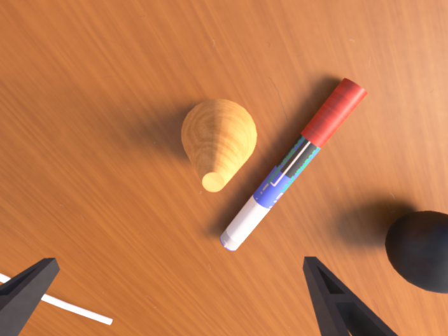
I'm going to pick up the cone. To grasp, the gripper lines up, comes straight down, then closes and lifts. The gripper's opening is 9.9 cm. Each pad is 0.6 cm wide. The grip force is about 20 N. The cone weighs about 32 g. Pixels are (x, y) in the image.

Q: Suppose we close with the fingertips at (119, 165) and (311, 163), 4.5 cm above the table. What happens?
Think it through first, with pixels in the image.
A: Way in: clear.
The fingers overlap it by 1.9 cm from their tips.
Width at the pads: 2.1 cm
Once gripped, the pads press on it about 20° from head-on.
Weight: about 32 g
Center of mass: (217, 147), 0.0 cm horizontally from the middle of where it's gripped
The pads can hold that.
Answer: It's held firmly, and lifts cleanly.
